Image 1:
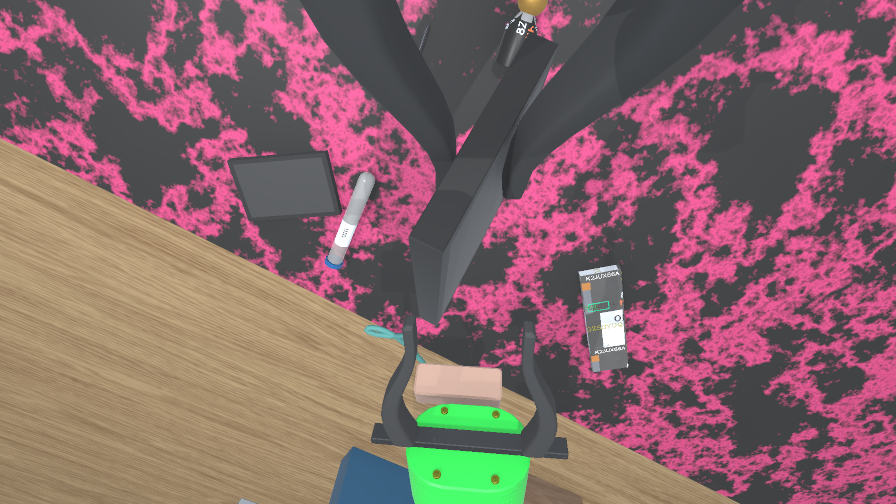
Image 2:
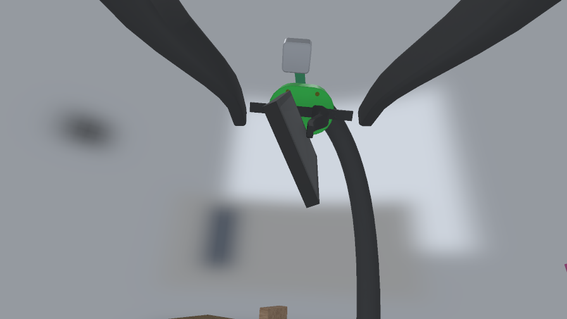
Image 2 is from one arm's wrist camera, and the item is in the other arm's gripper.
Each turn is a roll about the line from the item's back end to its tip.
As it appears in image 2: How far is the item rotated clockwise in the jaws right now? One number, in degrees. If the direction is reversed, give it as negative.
-28
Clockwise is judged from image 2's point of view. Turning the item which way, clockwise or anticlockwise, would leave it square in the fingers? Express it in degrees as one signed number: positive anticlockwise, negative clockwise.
-28
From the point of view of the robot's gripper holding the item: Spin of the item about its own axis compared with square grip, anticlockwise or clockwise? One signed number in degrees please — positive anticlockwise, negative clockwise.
-28
